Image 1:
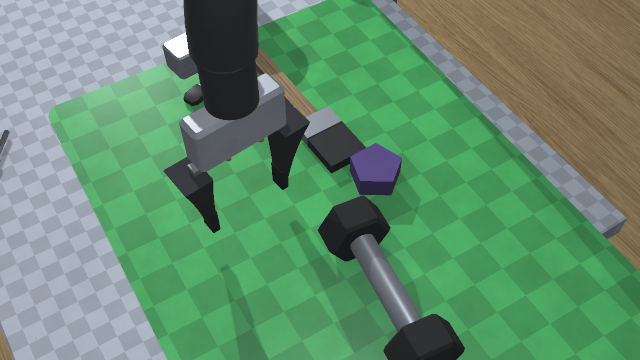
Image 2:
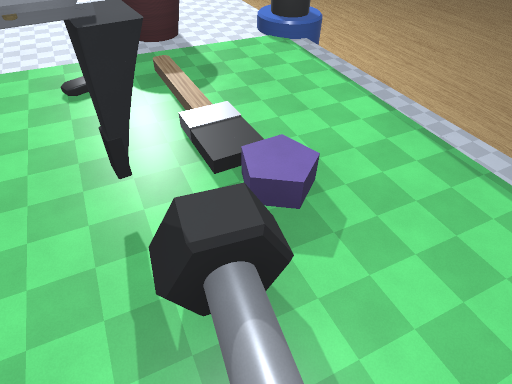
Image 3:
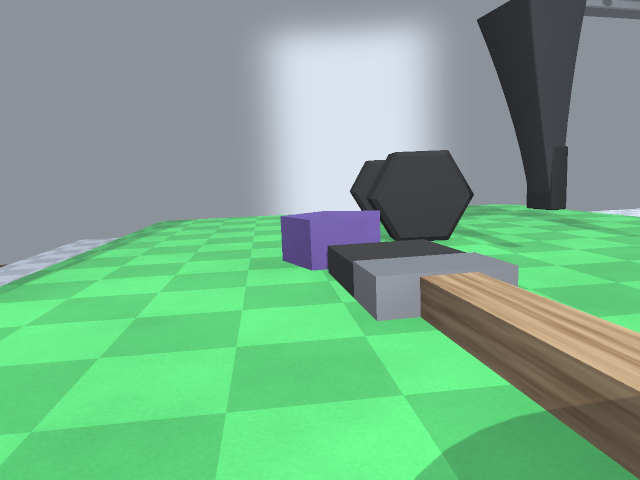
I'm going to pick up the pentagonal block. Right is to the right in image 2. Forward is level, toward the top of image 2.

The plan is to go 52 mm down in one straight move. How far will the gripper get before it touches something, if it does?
About 24 mm
